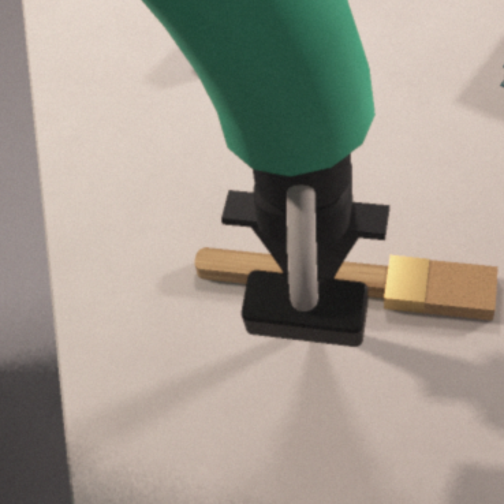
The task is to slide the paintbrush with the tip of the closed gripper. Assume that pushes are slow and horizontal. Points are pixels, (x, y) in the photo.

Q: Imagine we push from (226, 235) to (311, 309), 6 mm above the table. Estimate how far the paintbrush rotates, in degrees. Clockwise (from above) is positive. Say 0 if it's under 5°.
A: -24
